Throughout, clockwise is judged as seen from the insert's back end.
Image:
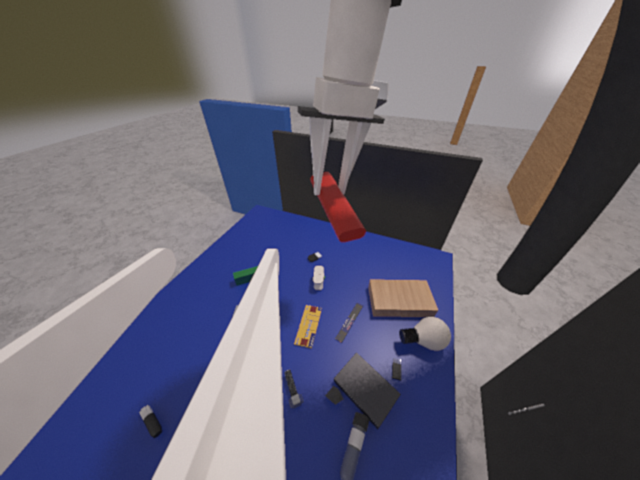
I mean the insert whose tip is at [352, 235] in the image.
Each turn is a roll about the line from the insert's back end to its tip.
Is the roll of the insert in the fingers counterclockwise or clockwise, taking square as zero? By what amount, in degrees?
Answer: clockwise, 13°

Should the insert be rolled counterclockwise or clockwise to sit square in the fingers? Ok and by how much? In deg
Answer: counterclockwise, 13°

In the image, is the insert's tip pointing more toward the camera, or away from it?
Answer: toward
